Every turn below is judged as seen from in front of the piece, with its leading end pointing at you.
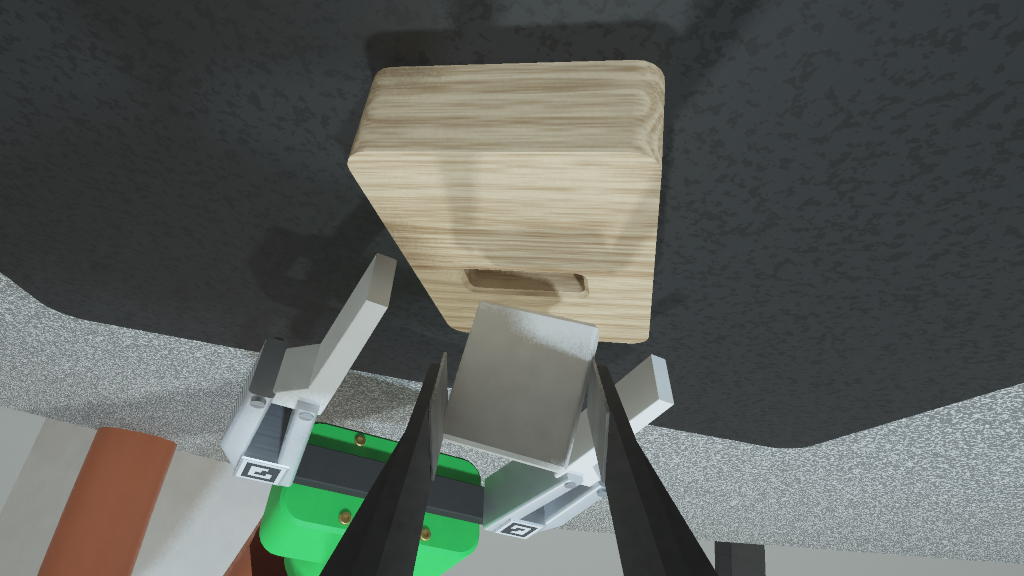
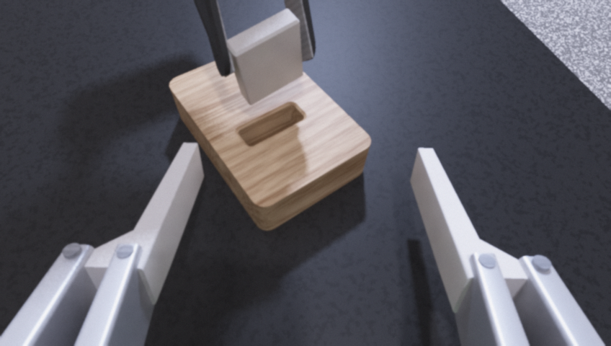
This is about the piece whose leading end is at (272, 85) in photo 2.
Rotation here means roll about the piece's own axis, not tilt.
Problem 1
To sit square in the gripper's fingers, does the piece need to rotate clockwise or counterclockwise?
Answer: Counterclockwise
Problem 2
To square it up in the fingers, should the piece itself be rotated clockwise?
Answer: No
